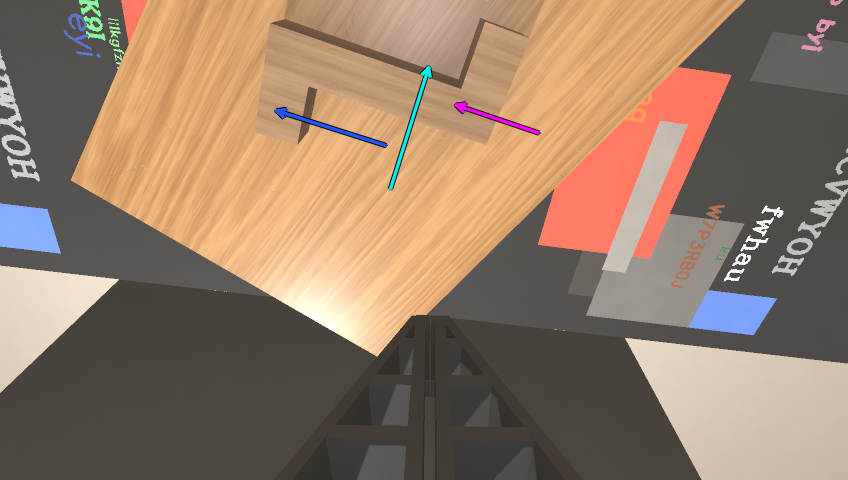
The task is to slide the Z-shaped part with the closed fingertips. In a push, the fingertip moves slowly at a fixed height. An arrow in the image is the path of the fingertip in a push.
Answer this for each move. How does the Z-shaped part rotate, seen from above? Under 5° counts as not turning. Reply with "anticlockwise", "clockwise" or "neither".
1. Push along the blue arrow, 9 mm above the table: clockwise
